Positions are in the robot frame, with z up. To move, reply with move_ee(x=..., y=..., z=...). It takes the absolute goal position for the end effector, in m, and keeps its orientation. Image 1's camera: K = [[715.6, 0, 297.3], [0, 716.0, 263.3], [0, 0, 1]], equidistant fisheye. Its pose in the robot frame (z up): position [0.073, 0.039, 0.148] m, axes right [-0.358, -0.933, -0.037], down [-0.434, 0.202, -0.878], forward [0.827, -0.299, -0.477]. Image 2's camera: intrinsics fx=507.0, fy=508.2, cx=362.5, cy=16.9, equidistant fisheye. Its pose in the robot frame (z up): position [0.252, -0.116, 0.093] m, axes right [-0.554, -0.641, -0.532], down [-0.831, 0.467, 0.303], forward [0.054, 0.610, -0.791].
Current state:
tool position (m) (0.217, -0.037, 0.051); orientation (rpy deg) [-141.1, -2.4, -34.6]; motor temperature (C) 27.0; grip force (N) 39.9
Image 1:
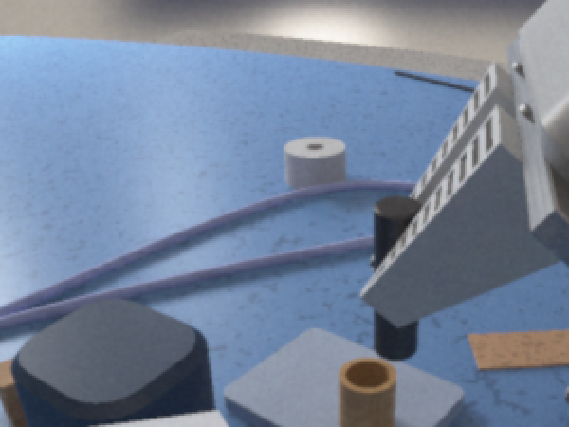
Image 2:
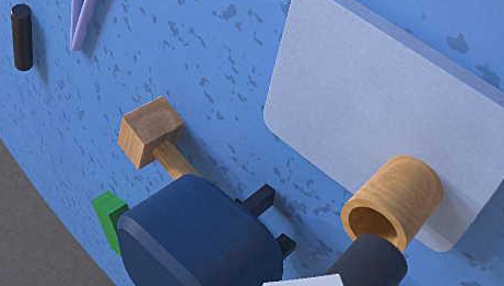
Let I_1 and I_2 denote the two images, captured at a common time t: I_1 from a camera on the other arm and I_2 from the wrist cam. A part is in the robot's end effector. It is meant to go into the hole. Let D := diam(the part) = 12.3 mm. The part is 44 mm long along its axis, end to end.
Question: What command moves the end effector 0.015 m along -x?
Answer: move_ee(x=0.202, y=-0.037, z=0.051)
